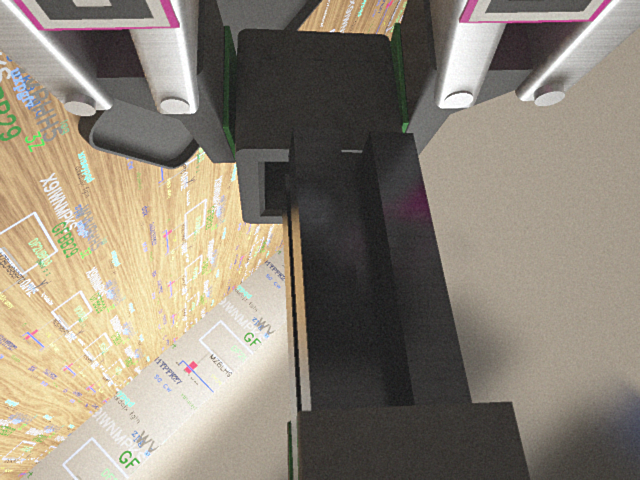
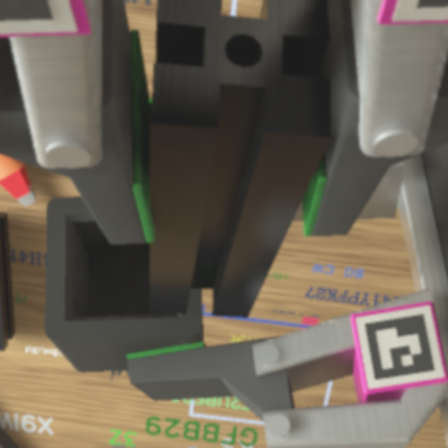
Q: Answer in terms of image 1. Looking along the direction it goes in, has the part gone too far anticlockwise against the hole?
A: No

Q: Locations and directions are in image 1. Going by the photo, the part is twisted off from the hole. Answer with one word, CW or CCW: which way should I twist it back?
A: CCW

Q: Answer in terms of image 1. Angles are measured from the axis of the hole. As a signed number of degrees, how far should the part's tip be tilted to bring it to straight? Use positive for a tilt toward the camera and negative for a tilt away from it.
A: +6°

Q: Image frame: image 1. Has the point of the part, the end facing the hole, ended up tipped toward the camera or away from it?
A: Away from it

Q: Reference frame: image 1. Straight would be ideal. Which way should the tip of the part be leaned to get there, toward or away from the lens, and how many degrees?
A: Toward the lens, 6°

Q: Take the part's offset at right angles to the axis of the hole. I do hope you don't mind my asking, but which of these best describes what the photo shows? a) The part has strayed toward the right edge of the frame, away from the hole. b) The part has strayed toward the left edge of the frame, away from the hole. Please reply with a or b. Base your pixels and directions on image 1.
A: a

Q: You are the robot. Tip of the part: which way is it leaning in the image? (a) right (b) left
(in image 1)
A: b

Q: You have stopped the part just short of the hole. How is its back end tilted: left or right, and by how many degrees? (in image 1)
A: Right, 2°

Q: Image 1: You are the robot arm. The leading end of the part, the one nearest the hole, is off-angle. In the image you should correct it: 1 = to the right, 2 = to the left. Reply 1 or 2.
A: 1

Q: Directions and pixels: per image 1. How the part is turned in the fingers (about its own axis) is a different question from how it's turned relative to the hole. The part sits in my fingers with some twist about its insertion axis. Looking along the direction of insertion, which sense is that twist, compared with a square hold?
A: Clockwise

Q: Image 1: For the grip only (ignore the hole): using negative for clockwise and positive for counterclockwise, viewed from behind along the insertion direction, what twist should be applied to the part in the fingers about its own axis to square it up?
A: 4°

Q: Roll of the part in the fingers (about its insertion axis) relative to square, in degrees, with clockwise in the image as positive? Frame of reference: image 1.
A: 4°

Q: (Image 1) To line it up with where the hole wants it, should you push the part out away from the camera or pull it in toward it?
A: Push out
